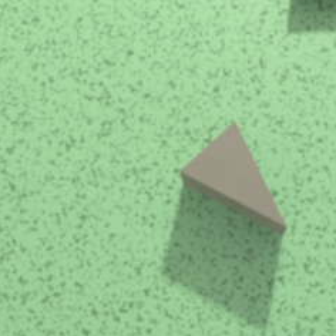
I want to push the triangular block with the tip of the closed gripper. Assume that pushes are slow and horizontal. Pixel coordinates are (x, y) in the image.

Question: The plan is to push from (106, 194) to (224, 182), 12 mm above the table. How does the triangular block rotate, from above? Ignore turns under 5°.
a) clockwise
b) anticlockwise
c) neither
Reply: a
